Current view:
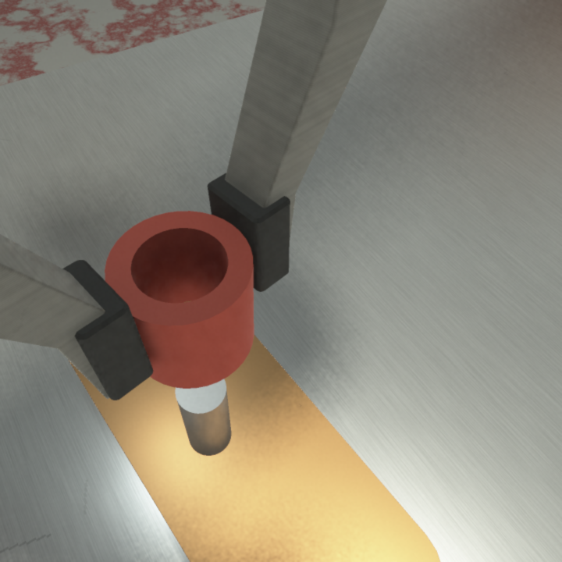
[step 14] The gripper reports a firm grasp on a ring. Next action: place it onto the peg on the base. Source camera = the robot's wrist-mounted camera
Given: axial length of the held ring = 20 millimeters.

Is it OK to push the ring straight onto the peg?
Yes. It's lined up and straight, so slide it straight on.

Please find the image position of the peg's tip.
(200, 389)

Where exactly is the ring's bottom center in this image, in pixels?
(193, 333)

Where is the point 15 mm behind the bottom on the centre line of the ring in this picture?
(183, 282)

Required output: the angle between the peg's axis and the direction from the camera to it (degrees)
26 deg

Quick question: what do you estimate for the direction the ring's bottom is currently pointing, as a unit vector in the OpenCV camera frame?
[-0.04, 0.60, 0.80]

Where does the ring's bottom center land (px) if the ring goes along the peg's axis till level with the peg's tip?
(204, 392)
